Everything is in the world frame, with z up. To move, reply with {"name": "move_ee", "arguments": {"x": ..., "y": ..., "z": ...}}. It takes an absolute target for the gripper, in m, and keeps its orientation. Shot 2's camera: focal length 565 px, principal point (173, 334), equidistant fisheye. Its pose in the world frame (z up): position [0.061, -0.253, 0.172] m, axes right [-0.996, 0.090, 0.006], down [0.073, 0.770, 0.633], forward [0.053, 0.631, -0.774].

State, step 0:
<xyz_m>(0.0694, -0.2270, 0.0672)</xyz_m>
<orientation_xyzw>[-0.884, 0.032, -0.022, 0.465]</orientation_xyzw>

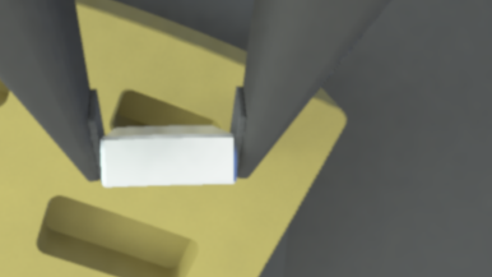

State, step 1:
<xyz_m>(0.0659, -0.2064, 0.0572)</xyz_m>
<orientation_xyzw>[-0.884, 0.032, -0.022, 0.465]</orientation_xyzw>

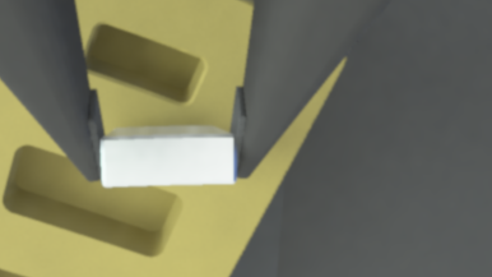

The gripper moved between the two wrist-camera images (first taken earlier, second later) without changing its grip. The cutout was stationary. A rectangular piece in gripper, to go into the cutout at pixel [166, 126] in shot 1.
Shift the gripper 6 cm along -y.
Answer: {"name": "move_ee", "arguments": {"x": 0.0659, "y": -0.2664, "z": 0.0572}}

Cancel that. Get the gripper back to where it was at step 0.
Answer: {"name": "move_ee", "arguments": {"x": 0.0694, "y": -0.2270, "z": 0.0672}}
